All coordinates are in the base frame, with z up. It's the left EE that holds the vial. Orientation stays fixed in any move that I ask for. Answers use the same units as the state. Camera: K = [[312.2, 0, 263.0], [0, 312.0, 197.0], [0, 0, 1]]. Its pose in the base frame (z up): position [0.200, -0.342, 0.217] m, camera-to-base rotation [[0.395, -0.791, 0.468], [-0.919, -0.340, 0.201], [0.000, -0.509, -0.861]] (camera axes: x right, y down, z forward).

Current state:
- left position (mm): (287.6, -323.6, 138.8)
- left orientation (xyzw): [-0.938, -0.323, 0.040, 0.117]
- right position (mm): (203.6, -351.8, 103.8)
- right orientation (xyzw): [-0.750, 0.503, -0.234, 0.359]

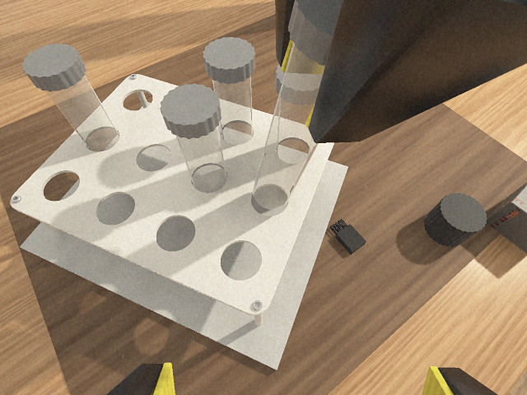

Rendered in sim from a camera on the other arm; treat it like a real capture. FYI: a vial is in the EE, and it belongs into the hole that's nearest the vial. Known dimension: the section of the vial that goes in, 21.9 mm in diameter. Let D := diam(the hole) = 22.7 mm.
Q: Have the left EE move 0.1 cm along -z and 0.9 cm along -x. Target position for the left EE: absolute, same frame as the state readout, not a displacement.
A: (278.6, -323.6, 137.8)
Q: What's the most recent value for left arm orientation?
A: [-0.938, -0.323, 0.040, 0.117]
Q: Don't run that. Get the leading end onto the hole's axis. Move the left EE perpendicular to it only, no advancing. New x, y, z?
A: (287.8, -322.8, 138.8)
